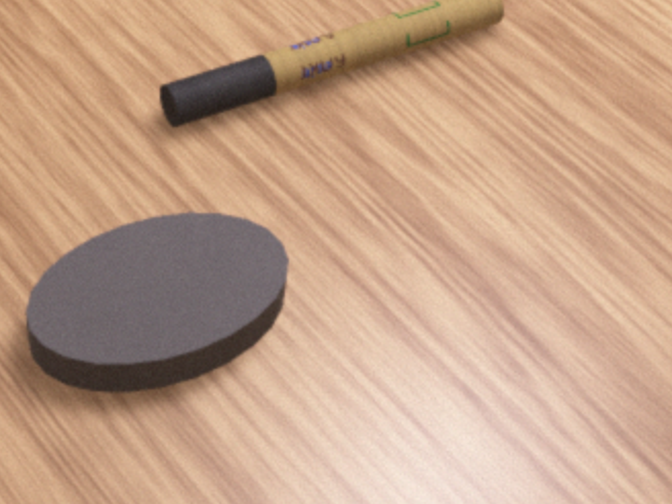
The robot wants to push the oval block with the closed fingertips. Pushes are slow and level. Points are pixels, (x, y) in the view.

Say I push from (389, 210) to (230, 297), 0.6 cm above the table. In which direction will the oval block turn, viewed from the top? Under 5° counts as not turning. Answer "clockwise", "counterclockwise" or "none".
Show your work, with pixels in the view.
In the view, it goes mostly left.
The center of mass is at (159, 299).
The push's line passes below the center of mass.
Pushing left, below the center of mass, turns it clockwise.
Answer: clockwise
